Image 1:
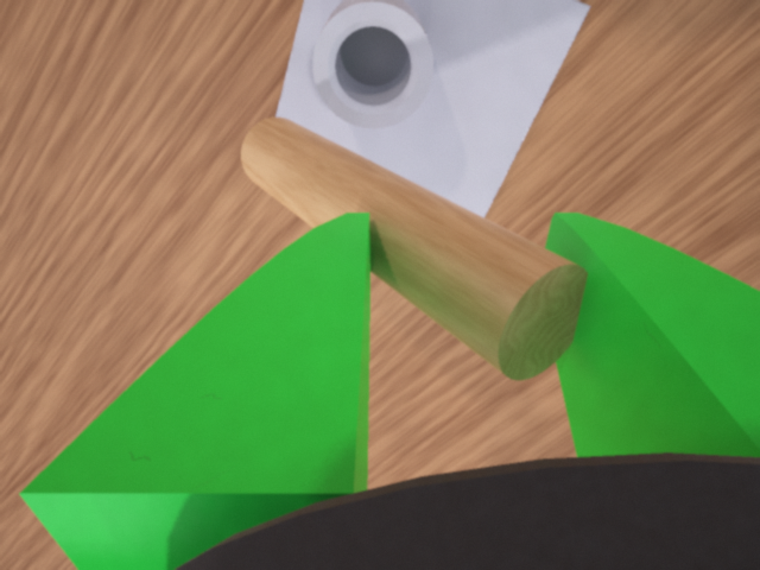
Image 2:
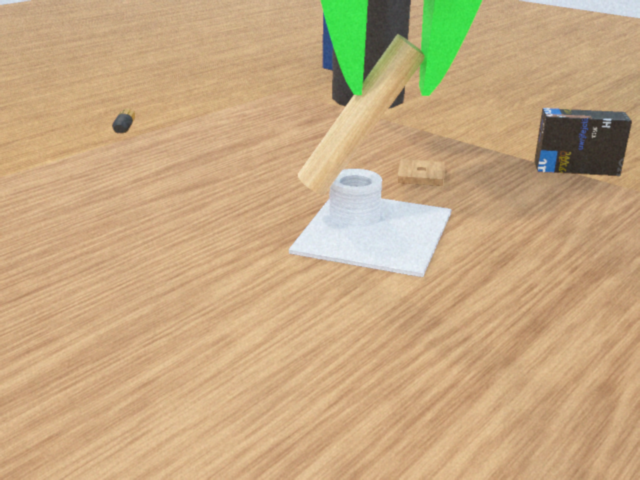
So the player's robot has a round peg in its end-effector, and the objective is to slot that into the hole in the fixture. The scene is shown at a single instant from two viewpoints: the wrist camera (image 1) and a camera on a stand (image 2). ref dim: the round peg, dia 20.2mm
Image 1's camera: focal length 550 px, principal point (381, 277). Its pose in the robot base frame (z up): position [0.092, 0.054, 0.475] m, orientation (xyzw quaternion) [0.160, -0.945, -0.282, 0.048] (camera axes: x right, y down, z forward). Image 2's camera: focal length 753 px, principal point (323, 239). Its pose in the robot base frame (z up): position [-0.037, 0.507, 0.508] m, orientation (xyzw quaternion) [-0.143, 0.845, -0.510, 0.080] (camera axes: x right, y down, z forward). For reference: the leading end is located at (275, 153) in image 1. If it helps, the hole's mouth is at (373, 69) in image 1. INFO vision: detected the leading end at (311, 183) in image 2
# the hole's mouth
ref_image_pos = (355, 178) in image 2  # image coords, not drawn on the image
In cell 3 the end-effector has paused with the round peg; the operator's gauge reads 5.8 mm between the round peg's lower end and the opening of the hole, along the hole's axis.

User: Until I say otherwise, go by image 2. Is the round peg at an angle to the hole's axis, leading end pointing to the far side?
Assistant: No

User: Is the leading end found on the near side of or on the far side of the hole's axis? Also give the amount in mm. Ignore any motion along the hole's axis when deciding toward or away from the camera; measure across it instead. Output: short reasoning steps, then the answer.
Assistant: Image 2: leading end at (311, 183), hole at (355, 178)
Image 1: leading end at (275, 153), hole at (373, 69)
Let g be the gap along the axis, d the offset away from image 2's camera, and s the offset to the right in image 2
s ≈ -27.0 mm
In image 2 it looks -3.8 mm out along the axis: 0.92 g + 0.39 d + 0.01 s = -3.8
In image 1 it looks 23.9 mm out along the axis: 0.22 g - 0.98 d - 0.04 s = 23.9
Solving: g = 5.5 mm, d = -22.0 mm
Answer: Near side, 22.0 mm

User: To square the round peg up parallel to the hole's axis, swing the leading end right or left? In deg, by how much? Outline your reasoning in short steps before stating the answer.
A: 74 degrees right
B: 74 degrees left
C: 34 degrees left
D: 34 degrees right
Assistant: Leading end at (311, 183)
50 mm back along its center line: (360, 116)
If it were straight, that would be at (312, 103)
The difference has a component of 48.4 px right
At about 1.75 px/mm, that's 48.4 / 1.75 = 27.7 mm
Its rear end leans asin(27.7 / 50) = 34° that way, so its leading end points left
Answer: D

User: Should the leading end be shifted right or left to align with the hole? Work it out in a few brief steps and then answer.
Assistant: Leading end at (311, 183), hole at (355, 178)
Gap along the axis ≈ 5.8 mm
Pushed straight in, it lands at (311, 192)
Its miss has a component of 43.8 px left
Scale that way ≈ 1.62 px/mm
Offset = 43.8 / 1.62 = 27.0 mm
Answer: Right

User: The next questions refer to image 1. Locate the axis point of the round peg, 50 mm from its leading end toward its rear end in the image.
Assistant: (371, 214)

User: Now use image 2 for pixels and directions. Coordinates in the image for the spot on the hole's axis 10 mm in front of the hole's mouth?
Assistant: (356, 164)

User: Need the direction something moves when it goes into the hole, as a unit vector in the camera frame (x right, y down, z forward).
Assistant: [-0.01, 0.88, 0.47]

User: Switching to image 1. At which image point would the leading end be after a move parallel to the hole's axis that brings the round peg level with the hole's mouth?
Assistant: (278, 146)
